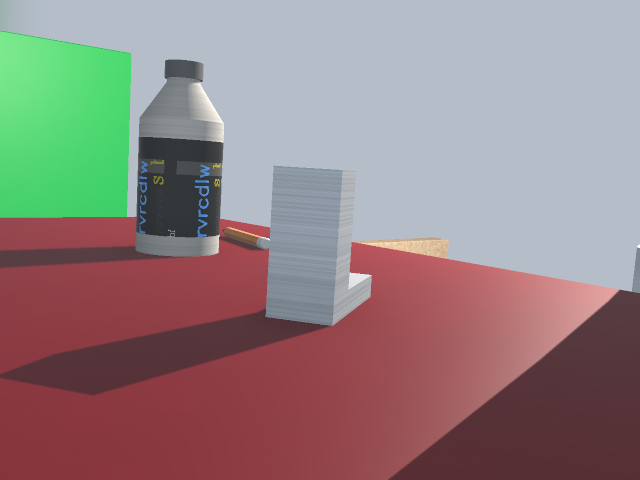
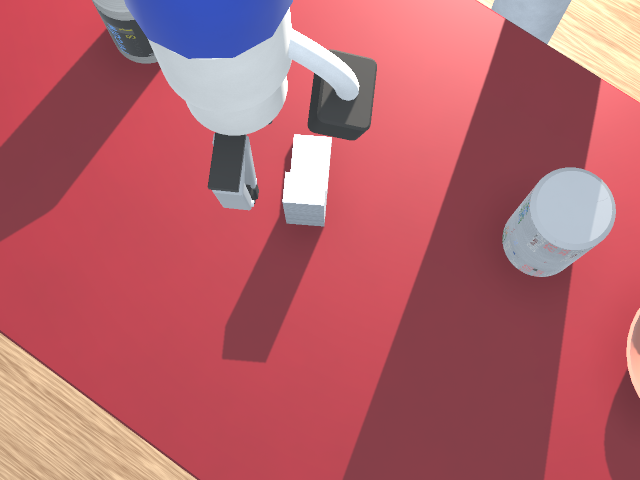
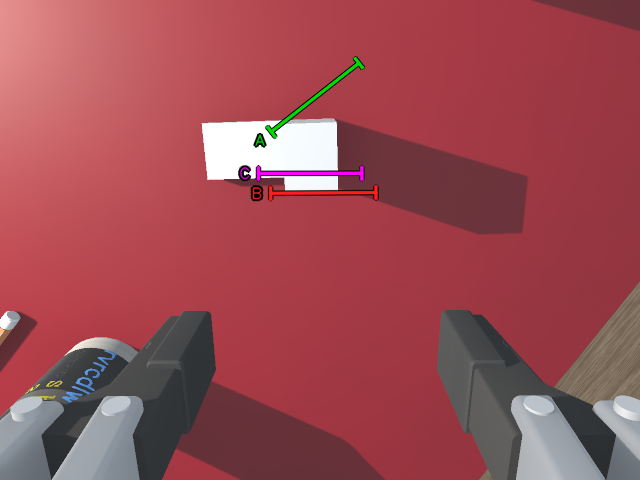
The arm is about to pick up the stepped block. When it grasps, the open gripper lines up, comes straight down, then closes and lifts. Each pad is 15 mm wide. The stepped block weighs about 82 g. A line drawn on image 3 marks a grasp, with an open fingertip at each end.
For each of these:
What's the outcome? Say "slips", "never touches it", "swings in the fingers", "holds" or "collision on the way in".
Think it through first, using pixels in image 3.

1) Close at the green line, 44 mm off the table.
Open fingertips: (271, 131) and (358, 63)
Way in: clear.
The fingers overlap it by 30 mm from their tips.
They meet a corner or a slope.
That's too steep for friction to hold.
Answer: slips
